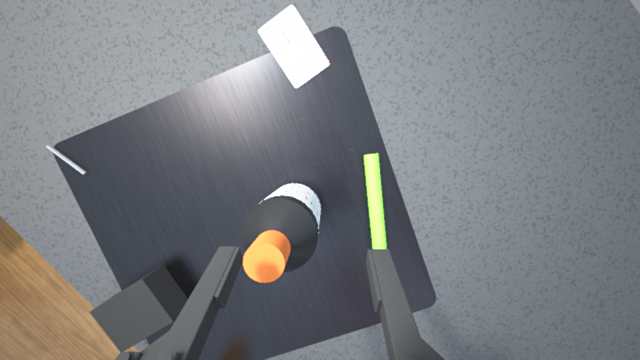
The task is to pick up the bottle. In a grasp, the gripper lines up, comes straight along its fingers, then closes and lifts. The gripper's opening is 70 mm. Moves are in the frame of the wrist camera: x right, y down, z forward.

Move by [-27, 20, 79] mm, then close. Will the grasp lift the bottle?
Yes

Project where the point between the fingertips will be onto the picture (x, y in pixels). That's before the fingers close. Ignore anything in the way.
[280, 246]

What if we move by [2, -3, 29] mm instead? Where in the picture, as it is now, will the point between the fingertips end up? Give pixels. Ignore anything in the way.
[309, 235]

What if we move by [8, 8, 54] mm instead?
[318, 241]

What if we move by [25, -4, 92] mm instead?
[335, 218]

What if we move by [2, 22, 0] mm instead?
[307, 293]
